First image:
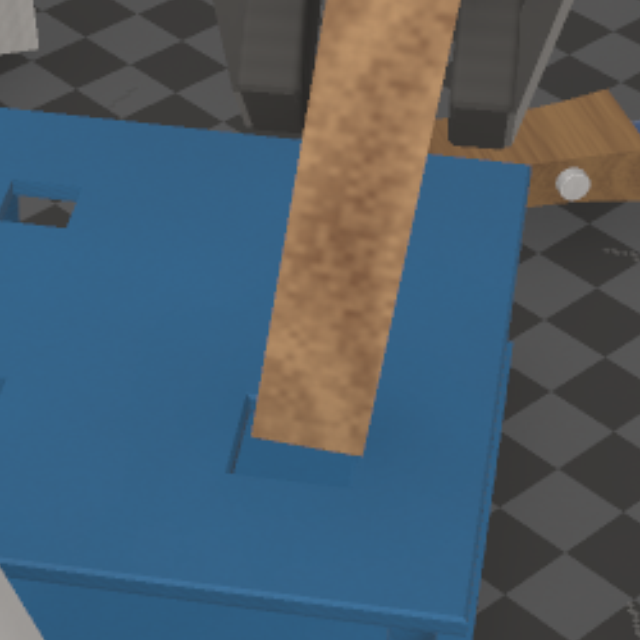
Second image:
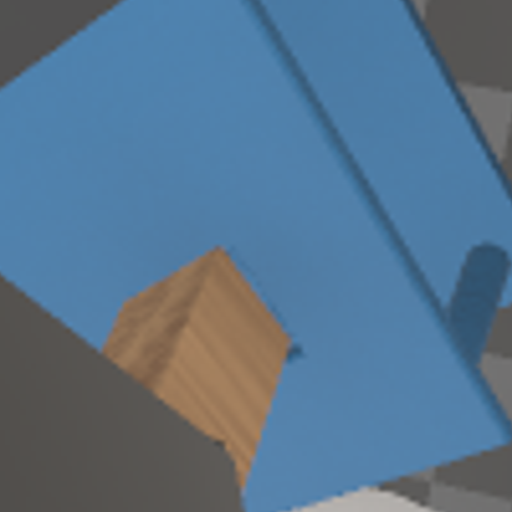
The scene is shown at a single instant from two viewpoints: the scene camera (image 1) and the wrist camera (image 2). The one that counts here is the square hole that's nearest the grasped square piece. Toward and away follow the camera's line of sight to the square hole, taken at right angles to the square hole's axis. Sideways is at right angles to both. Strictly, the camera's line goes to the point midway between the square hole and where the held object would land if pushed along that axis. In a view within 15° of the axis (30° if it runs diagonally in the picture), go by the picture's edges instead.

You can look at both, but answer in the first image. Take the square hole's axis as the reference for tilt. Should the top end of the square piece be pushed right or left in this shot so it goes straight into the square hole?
Left.

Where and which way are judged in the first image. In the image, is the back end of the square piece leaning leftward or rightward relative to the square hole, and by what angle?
Rightward, 6°

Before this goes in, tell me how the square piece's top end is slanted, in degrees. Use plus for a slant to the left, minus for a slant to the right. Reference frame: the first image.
-6°

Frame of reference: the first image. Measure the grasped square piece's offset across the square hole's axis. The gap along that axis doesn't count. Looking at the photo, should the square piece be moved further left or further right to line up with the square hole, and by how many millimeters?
Further left, 1 mm

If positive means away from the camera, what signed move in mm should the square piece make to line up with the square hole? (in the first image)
-2 mm

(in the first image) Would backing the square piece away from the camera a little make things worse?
Yes
